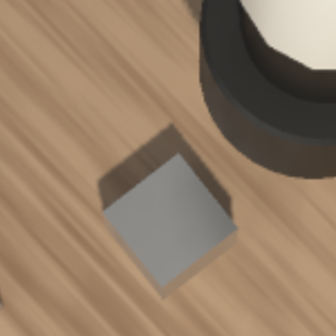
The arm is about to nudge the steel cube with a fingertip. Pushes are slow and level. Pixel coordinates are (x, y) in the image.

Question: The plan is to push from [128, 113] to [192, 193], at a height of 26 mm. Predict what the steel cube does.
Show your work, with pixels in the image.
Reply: In the image, it goes mostly down.
The center of mass is at [170, 228].
The push's line passes right of the center of mass.
Pushing down, right of the center of mass, turns it clockwise.
Answer: It slides, and turns clockwise by about 30° (seen from above).
